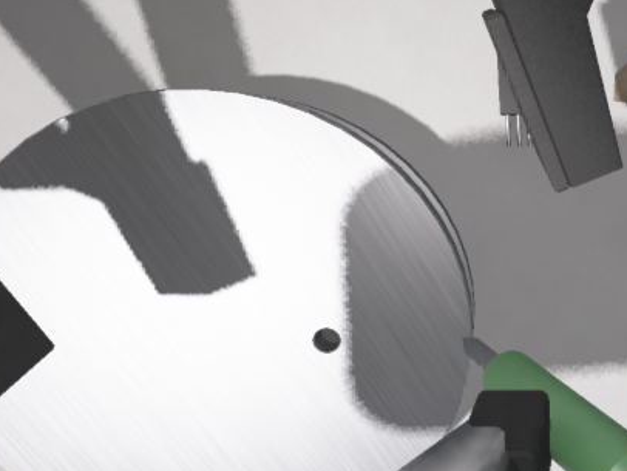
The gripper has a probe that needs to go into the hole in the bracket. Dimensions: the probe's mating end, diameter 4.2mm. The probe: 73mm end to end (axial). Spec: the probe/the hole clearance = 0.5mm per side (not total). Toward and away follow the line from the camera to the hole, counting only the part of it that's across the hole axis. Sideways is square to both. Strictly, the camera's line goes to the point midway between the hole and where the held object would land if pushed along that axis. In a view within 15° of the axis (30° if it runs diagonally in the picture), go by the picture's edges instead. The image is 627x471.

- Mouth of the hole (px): (326, 340)
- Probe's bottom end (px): (463, 339)
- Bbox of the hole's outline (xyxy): [313, 328, 339, 352]
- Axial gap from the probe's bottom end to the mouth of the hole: 1.6 mm
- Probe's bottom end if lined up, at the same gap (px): (324, 342)
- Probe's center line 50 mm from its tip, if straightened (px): (450, 437)
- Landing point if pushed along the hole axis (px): (464, 336)

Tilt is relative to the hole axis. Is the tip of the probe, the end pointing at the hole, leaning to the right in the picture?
No
